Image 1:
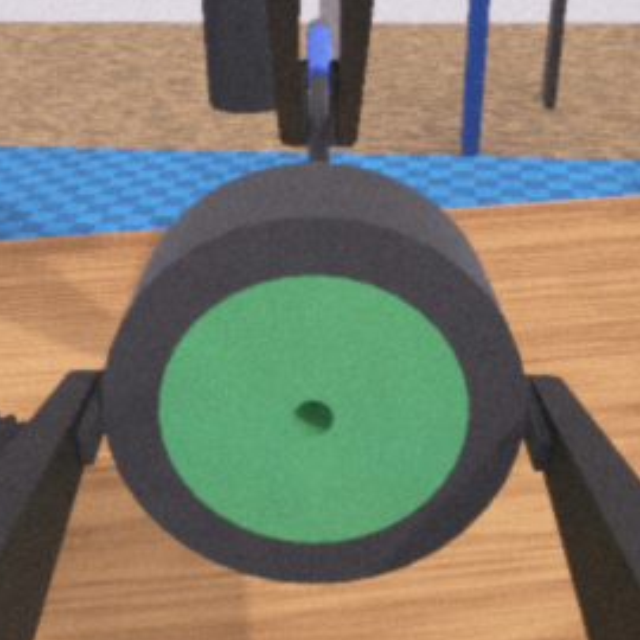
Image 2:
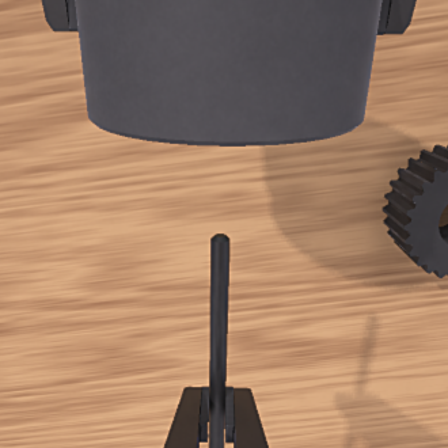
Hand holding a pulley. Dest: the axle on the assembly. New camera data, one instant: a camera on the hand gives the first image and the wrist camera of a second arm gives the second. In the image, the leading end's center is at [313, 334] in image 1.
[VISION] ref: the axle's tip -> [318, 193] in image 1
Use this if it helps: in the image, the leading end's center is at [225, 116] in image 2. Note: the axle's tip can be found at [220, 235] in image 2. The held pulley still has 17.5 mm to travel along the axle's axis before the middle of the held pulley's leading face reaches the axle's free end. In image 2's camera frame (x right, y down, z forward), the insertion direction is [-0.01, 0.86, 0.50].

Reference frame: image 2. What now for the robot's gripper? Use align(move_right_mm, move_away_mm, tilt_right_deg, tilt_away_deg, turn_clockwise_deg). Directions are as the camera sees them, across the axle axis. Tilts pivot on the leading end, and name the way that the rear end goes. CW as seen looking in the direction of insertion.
align(-0.4, -13.8, 0, 3, 0)
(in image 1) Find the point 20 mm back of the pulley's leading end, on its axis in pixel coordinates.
[313, 410]
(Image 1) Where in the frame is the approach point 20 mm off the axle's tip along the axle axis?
[318, 248]
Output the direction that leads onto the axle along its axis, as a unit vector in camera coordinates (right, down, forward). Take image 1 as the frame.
[0.02, -0.47, 0.88]
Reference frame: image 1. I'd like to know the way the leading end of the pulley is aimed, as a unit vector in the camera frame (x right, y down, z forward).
[0.02, -0.43, 0.90]
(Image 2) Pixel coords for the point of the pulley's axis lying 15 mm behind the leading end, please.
[227, 19]
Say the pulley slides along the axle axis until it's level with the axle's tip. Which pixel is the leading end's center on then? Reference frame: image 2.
[223, 212]
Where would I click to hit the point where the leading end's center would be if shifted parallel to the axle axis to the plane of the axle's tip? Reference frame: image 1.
[314, 279]
